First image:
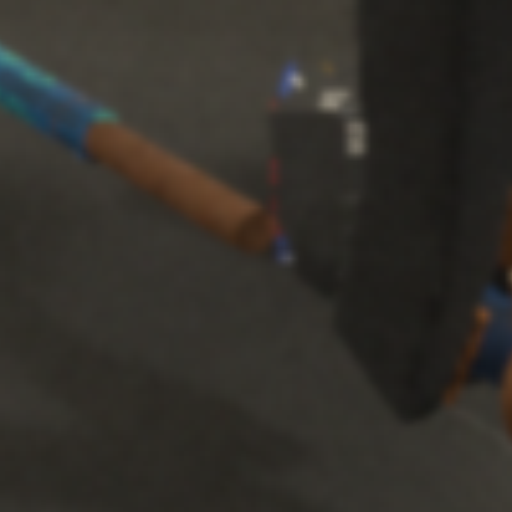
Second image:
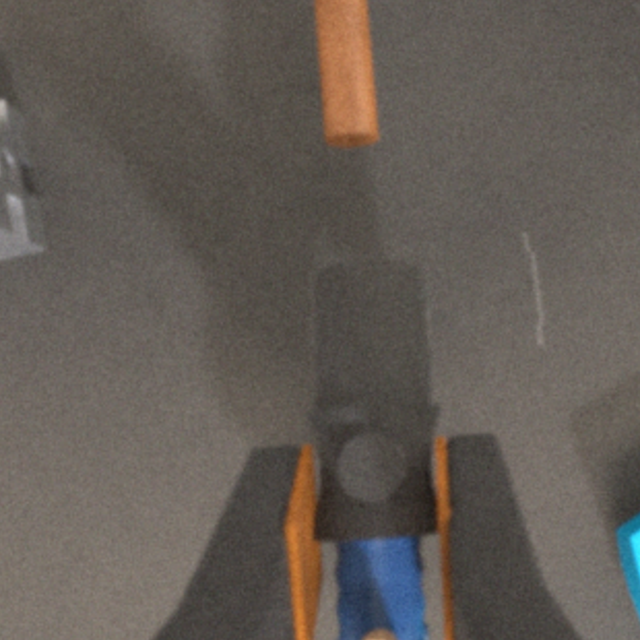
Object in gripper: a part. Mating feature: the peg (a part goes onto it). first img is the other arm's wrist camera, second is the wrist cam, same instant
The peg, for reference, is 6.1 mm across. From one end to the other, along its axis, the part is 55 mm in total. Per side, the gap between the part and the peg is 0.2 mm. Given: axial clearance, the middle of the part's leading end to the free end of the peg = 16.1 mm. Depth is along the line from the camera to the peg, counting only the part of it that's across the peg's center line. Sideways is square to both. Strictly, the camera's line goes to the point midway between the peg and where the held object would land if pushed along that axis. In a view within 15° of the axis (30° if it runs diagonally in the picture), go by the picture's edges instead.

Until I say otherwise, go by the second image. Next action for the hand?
Swing the part's back end 3 deg right, pivoting on its leading end. Move the part 0.1 cm left and 0.5 cm to the far side. Then guide it straight on.
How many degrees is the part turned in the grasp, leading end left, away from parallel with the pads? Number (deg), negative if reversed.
0
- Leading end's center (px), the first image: (333, 242)
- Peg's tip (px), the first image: (255, 232)
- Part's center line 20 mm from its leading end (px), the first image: (432, 301)
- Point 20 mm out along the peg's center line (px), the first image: (349, 289)
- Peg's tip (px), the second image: (352, 140)
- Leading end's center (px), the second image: (369, 270)
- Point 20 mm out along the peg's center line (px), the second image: (366, 311)
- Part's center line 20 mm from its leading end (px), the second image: (375, 459)
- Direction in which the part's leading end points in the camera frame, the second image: [-0.06, -0.97, 0.23]
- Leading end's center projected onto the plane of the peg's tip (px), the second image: (357, 128)
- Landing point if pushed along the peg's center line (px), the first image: (258, 198)
